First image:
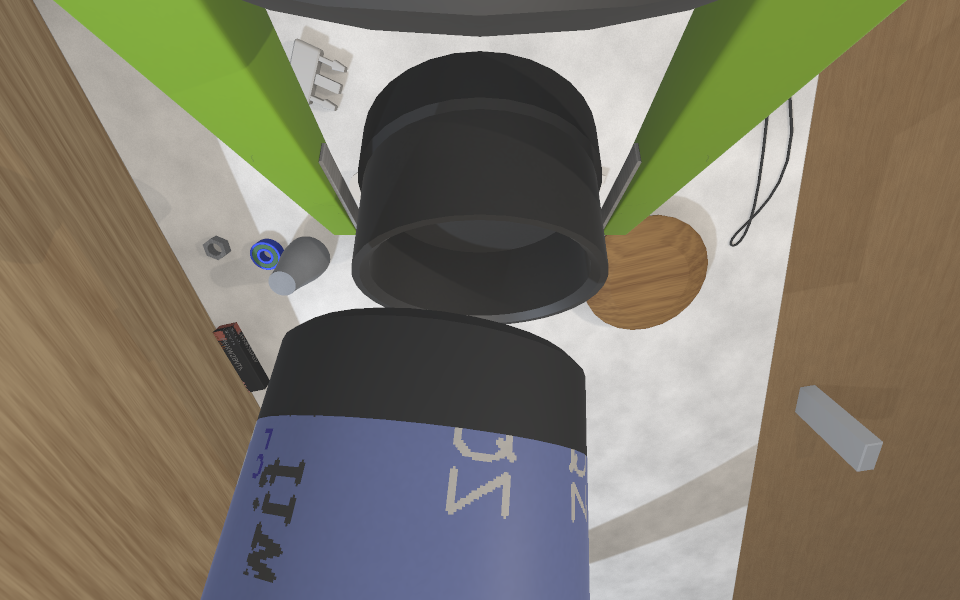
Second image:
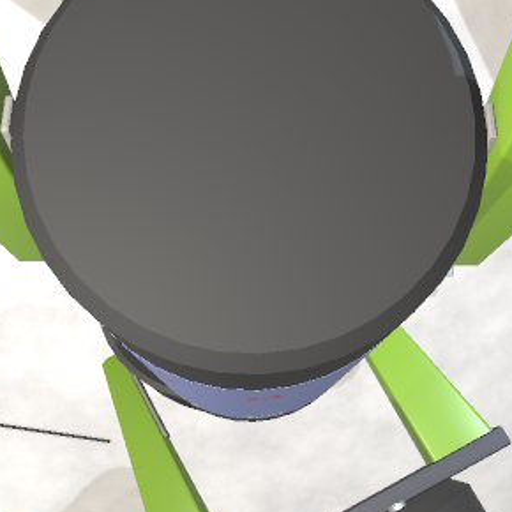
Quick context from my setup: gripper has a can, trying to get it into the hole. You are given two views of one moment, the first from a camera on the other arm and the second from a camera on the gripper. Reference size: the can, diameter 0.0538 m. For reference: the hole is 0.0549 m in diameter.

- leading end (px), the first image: (438,362)
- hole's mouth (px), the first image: (479,285)
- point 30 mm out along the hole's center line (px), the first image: (479,407)
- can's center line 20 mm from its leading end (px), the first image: (422,477)
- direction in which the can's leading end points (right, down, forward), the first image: [0.09, -0.90, 0.42]
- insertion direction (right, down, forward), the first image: [0.00, -0.92, 0.38]
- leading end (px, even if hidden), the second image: (249,313)
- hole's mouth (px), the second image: (203,289)
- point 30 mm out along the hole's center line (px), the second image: (182,260)
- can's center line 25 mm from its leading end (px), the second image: (250,289)
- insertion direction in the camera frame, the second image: [0.08, 0.10, 0.99]
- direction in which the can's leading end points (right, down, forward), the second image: [-0.02, 0.10, 0.99]
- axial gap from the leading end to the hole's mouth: 24 mm
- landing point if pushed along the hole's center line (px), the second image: (258,330)
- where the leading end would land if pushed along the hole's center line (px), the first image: (442,249)
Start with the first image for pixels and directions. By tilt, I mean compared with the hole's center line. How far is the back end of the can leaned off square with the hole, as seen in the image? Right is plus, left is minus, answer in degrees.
-5°
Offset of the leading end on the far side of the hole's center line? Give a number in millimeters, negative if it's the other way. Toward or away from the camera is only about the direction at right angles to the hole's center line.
-18
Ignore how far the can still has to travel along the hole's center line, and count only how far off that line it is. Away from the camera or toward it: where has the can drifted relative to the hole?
Toward it
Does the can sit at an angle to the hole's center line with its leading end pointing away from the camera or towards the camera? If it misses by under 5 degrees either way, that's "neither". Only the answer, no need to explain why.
neither
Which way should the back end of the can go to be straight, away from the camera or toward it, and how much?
Away from the camera, 2 degrees.
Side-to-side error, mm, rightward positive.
-9 mm
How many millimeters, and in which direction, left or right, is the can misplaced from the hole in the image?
9 mm, left
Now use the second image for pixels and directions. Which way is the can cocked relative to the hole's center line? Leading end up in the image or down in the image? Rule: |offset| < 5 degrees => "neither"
neither
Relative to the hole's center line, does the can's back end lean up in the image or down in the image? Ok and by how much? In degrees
0 degrees
